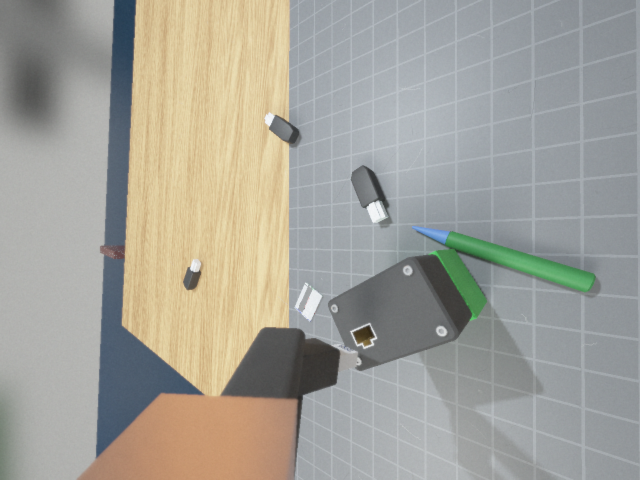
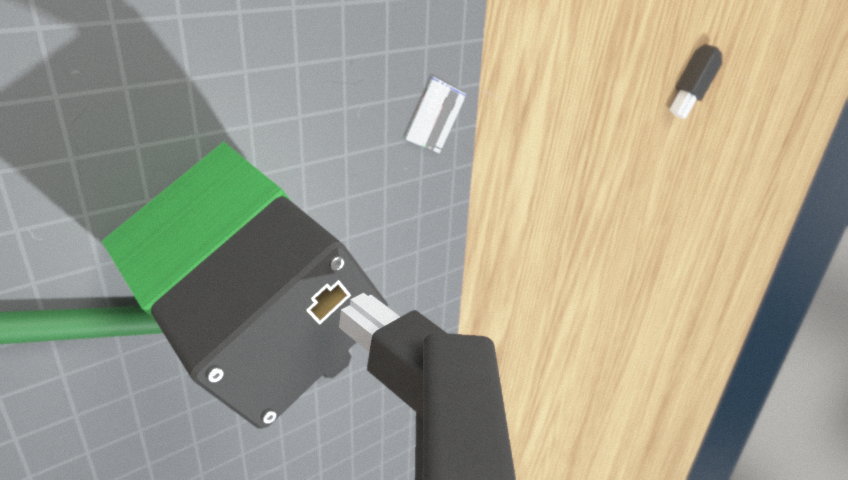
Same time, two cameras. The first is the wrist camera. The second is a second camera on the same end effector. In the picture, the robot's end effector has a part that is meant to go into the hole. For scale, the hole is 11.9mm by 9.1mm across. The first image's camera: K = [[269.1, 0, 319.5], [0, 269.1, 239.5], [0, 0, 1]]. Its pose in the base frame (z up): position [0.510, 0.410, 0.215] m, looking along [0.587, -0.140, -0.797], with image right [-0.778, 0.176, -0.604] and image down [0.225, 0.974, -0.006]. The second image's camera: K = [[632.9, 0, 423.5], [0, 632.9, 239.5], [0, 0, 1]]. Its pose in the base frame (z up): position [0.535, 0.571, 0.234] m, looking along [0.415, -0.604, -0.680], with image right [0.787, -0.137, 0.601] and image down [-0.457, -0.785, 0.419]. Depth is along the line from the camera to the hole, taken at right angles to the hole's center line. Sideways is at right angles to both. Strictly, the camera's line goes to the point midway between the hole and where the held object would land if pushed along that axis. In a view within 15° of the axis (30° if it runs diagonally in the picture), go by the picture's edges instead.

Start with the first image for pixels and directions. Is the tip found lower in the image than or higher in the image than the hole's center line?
Lower

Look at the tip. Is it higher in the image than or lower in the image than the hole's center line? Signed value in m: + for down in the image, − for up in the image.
0.0041

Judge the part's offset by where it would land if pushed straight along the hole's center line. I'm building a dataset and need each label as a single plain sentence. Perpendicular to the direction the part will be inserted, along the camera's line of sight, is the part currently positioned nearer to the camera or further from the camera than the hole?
It is positioned further from the camera.

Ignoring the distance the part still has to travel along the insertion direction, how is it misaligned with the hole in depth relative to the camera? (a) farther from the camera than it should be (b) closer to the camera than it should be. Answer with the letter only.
a

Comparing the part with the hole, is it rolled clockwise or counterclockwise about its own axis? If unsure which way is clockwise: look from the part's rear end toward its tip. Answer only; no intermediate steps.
Clockwise

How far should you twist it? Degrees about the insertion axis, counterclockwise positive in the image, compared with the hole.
+33

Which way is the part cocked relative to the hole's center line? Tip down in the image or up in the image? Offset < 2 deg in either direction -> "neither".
Down

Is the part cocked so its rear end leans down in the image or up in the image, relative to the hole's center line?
Up

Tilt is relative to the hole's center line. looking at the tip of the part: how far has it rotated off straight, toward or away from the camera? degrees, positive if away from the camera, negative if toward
-4°

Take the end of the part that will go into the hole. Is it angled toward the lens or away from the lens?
Toward the lens

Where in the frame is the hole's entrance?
[363, 334]

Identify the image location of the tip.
[347, 354]

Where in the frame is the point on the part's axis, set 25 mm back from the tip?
[307, 363]

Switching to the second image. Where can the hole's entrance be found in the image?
[328, 302]

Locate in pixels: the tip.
[354, 310]

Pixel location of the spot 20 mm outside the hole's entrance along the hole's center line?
[363, 336]

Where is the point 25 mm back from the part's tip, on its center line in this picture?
[416, 359]

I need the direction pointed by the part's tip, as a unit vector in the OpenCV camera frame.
[-0.72, -0.47, 0.50]

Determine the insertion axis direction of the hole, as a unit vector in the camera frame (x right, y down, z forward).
[-0.60, -0.42, 0.68]

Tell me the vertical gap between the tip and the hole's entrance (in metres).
0.0144 m

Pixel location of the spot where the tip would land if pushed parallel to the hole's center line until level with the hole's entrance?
[329, 287]

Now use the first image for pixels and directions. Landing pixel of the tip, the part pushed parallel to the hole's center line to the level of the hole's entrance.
[362, 345]
